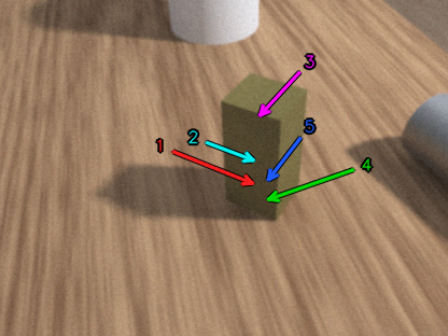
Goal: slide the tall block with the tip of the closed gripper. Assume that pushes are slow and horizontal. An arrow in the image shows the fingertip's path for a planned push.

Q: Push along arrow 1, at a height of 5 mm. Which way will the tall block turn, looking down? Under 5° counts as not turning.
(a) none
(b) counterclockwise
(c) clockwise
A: a
